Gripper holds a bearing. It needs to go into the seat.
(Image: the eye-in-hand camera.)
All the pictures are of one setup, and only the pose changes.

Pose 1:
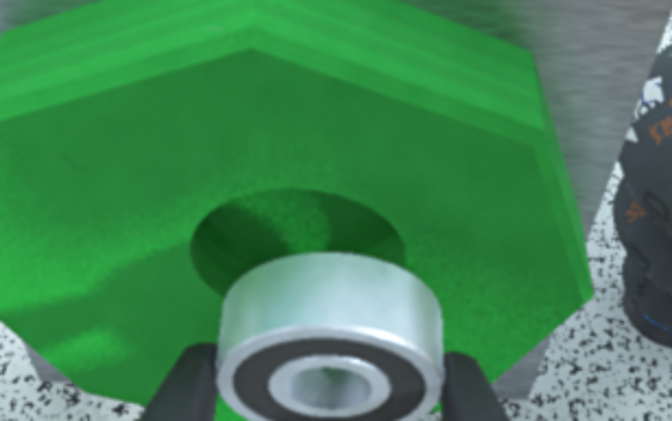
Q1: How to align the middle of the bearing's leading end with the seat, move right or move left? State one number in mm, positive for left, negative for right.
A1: 4.2

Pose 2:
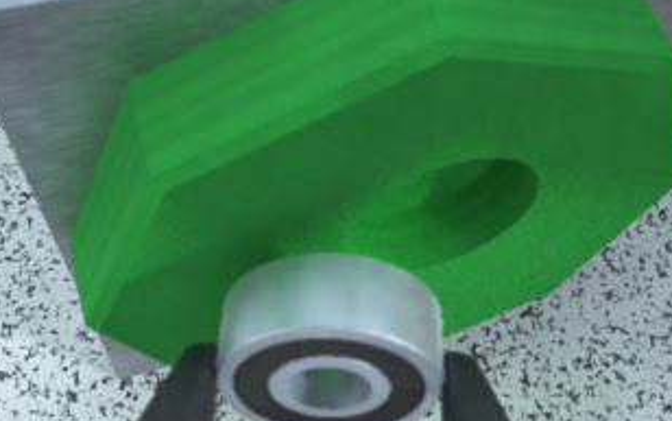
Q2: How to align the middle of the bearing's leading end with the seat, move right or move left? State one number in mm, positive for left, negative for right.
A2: -15.8

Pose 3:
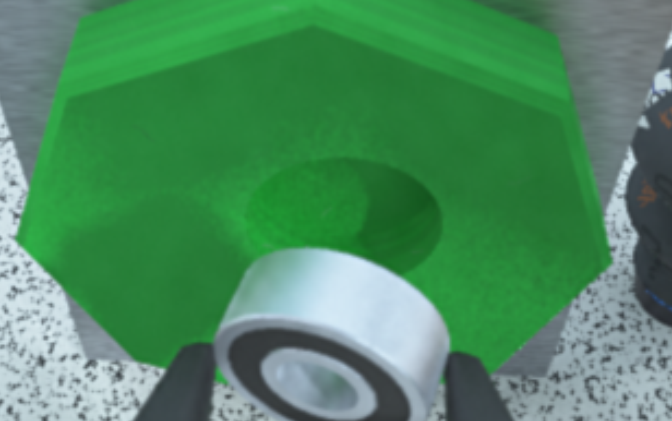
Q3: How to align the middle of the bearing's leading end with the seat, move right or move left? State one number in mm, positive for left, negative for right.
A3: 0.4

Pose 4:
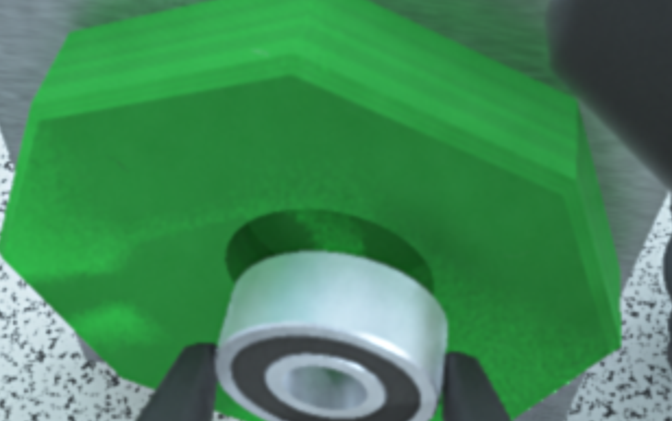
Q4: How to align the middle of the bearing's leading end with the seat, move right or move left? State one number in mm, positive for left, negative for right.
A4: 2.1

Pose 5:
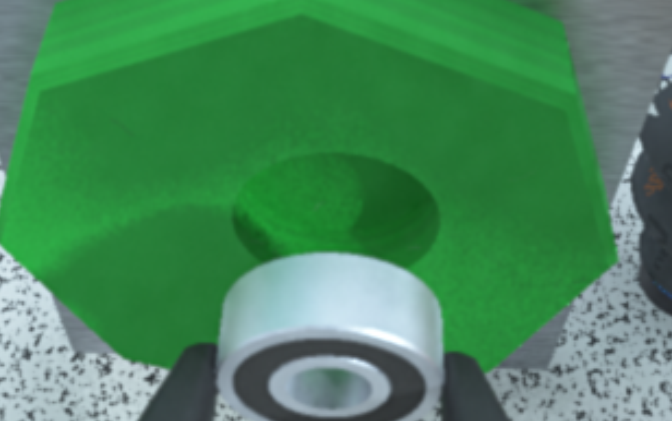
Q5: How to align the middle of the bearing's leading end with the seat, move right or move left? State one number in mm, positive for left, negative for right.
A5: 0.0

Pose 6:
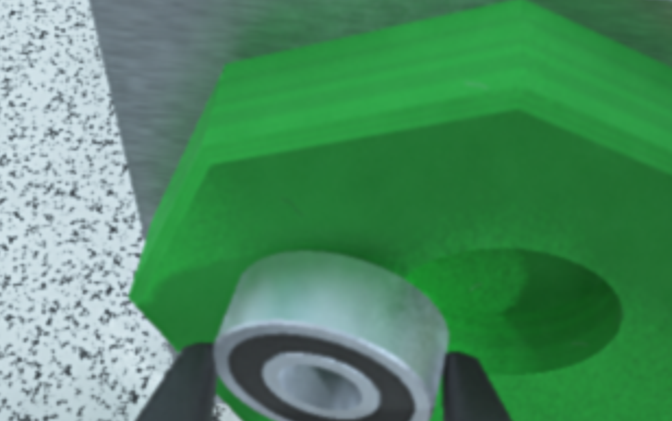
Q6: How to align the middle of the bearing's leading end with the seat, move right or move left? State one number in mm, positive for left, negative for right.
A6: -17.9

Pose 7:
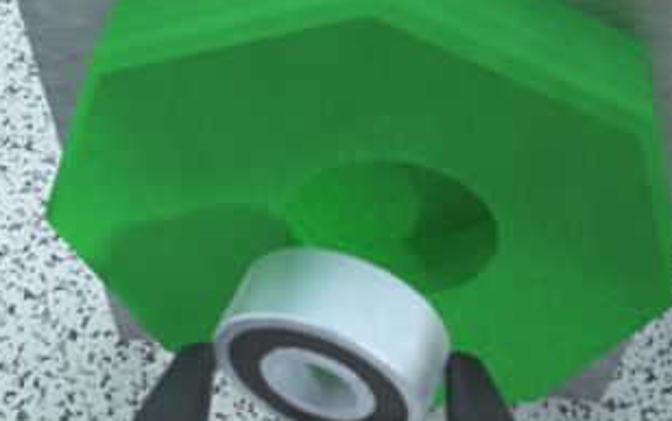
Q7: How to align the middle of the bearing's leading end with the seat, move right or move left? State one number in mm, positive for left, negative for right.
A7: -3.5

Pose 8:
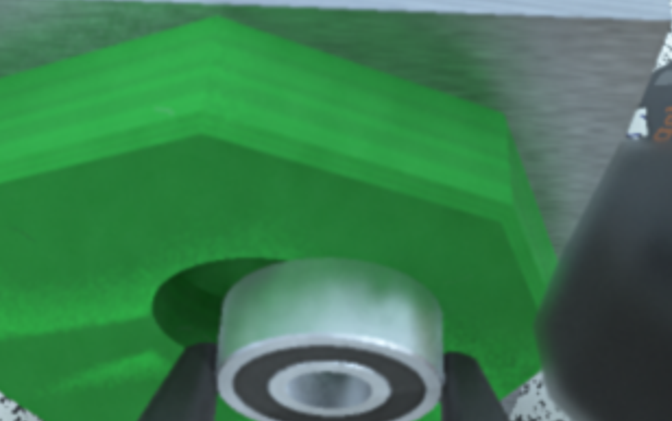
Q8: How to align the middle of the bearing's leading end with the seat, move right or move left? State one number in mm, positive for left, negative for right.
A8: 7.6
